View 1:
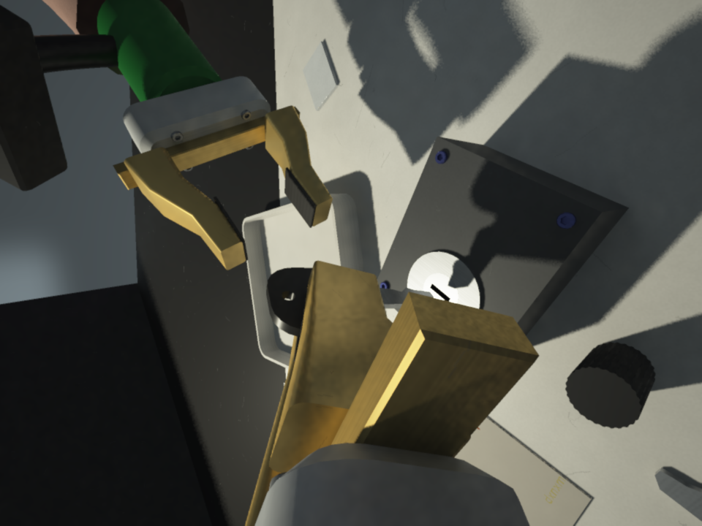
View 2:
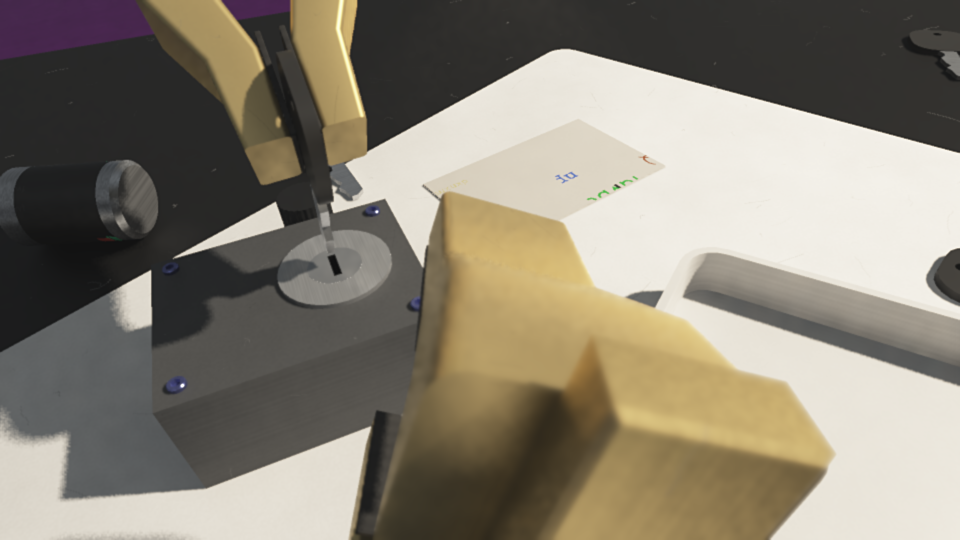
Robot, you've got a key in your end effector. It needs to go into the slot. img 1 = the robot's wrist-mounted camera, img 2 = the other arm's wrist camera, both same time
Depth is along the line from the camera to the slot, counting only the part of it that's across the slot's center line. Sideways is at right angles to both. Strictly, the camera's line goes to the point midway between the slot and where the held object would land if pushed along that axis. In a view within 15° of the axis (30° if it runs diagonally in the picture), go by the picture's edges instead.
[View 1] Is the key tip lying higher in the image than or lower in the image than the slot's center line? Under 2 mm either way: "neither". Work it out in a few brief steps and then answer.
Leading end at (431, 296), slot at (440, 292)
Gap along the axis ≈ 5.7 mm
Pushed straight in, it lands at (440, 293)
Its miss has a component of 0.2 px toward the bottom of the picture
Scale that way ≈ 2.75 px/mm
Offset = 0.2 / 2.75 = 0.1 mm
=> neither
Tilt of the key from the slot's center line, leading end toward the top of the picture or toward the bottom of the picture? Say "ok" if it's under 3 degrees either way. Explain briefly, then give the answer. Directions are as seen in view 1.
Leading end at (431, 296)
50 mm back along its center line: (294, 299)
If it were straight, that would be at (316, 335)
The difference has a component of 44.1 px toward the top of the picture
At about 3.6 px/mm, that's 44.1 / 3.6 = 12.2 mm
Its tail end leans asin(12.2 / 50) = 14° that way, so its leading end points toward the bottom of the picture
=> down
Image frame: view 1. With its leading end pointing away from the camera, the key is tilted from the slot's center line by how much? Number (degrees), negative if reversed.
-12
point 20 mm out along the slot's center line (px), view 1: (405, 305)
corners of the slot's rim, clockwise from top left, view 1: (432, 283), (450, 298), (448, 303), (429, 287)
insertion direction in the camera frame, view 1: [0.76, -0.13, 0.64]
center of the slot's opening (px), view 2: (334, 264)
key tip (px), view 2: (329, 248)
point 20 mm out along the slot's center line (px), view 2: (317, 205)
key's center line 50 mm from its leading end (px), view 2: (300, 107)
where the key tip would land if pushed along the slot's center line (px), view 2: (334, 264)
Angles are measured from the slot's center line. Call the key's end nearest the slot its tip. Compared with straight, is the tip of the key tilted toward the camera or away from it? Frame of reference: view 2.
The tip is tilted 18° away from the camera.
